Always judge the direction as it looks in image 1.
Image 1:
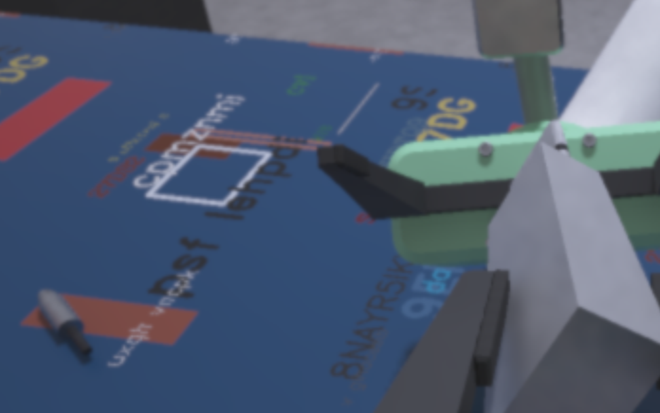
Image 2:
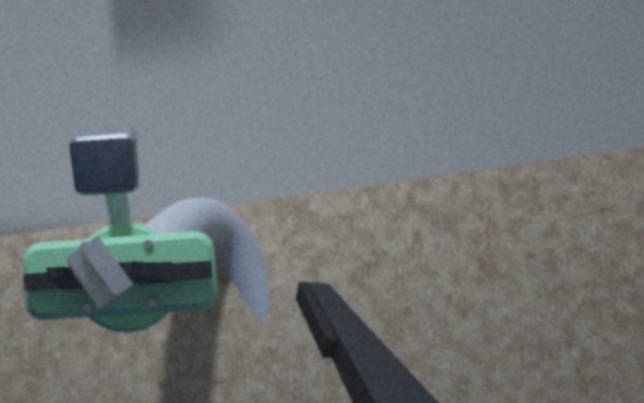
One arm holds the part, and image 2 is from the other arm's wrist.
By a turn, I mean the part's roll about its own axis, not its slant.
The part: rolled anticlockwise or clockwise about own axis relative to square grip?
Clockwise
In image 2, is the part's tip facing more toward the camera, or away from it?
Toward
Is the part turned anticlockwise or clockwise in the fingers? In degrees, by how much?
Clockwise, 31.7°
